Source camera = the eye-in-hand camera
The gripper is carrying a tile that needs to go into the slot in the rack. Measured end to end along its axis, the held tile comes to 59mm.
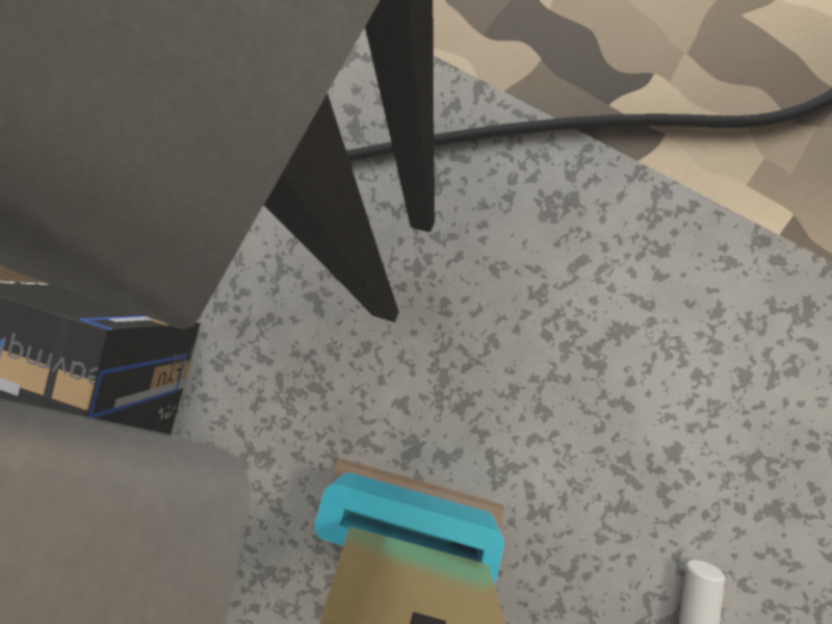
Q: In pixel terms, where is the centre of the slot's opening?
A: [410, 538]
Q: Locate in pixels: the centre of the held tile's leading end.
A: [417, 551]
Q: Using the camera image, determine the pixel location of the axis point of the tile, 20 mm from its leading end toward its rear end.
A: [417, 580]
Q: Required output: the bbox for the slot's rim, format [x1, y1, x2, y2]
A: [339, 509, 484, 568]
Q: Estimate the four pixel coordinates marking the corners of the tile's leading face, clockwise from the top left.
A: [349, 526], [488, 564], [485, 575], [346, 537]
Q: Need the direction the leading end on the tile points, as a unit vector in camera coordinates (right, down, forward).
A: [0.00, 0.00, 1.00]
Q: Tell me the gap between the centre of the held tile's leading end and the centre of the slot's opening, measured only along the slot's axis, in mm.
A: 4.9
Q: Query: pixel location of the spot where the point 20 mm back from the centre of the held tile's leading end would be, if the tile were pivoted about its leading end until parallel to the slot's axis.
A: [414, 569]
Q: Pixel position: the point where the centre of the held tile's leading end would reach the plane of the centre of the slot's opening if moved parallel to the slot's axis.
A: [417, 547]
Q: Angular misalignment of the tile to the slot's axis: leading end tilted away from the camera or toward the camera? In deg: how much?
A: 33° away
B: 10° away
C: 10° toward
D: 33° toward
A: C
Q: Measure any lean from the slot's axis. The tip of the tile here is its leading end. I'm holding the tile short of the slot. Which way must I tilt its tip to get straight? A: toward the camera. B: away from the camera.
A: B
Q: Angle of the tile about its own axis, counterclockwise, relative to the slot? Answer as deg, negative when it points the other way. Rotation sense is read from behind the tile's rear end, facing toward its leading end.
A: -1
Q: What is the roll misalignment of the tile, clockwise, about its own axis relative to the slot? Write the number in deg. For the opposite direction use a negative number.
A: 1
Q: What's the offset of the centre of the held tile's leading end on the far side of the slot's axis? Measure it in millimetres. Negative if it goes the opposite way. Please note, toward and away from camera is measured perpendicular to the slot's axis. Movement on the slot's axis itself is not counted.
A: 2.7
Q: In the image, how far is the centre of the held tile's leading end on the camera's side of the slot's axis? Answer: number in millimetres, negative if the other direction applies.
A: -2.7
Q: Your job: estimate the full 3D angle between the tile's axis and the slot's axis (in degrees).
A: 11
